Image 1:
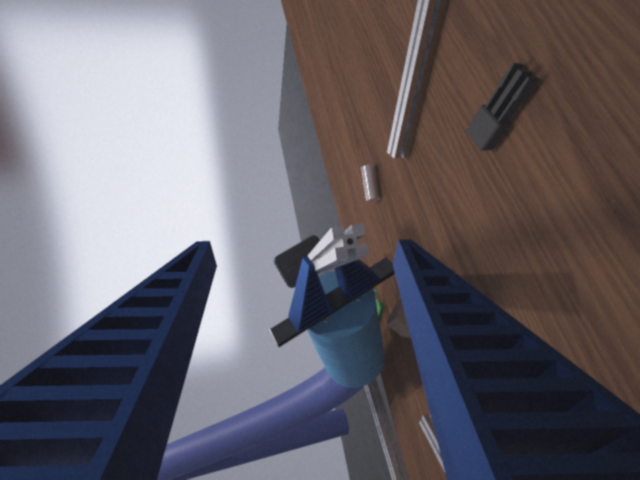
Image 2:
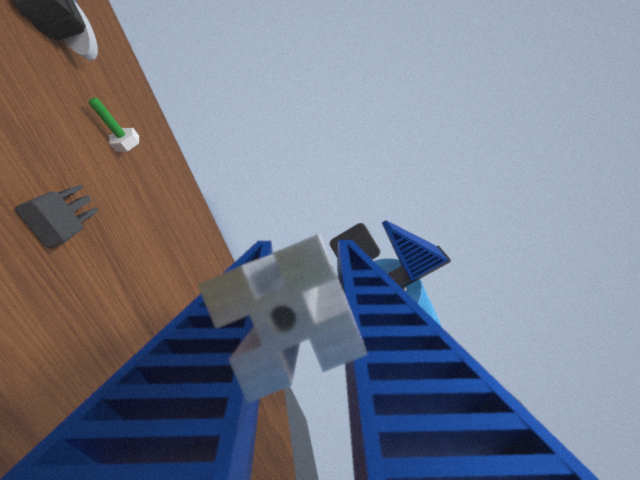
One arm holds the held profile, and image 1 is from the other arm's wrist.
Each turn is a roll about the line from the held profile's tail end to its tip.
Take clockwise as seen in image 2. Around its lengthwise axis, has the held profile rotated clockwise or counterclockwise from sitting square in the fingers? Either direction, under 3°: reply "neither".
Counterclockwise
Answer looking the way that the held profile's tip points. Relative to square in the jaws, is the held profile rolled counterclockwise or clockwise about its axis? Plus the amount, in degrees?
Counterclockwise, 22°
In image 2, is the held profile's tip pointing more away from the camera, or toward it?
Away
